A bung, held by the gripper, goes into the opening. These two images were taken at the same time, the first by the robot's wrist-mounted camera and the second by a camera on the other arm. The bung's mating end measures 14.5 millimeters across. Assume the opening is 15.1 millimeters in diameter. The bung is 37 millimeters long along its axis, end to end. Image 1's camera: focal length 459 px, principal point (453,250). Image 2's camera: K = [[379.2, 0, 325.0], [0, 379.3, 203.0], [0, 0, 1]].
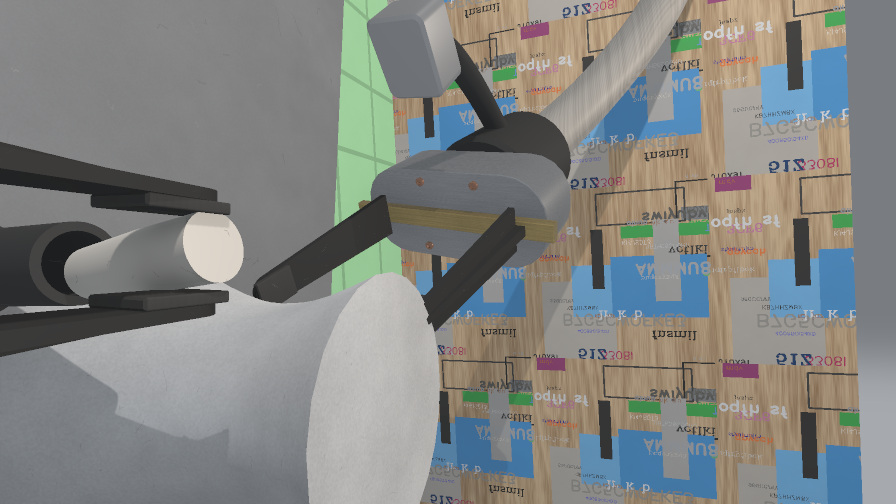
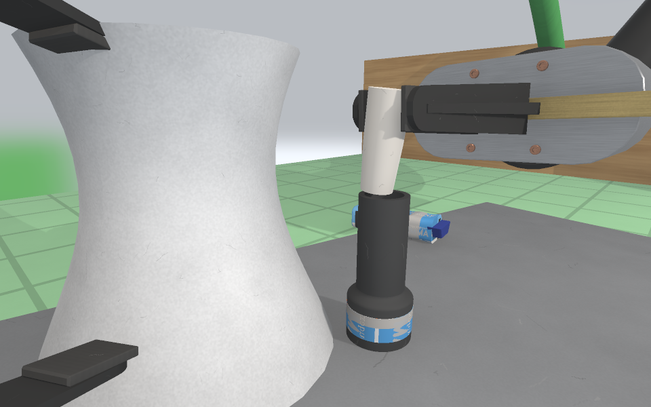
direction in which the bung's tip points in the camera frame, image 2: [-0.09, 0.94, 0.33]
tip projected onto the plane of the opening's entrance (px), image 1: (88,273)
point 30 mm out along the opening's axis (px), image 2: (388,112)
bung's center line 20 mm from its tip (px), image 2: (383,136)
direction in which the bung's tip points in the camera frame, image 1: [-0.94, 0.17, 0.31]
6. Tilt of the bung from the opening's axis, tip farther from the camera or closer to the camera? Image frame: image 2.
farther
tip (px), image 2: (376,189)
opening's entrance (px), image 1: (79,263)
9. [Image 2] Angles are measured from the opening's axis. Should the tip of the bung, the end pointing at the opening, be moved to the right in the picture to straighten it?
Yes
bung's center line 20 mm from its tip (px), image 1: (156,259)
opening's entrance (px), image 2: (384,194)
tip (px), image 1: (93,273)
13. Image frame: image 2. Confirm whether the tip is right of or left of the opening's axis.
left
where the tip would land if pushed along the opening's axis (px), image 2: (376,194)
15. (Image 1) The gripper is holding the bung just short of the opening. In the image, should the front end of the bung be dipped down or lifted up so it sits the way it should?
up
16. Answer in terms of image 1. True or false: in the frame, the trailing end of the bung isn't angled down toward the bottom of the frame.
True
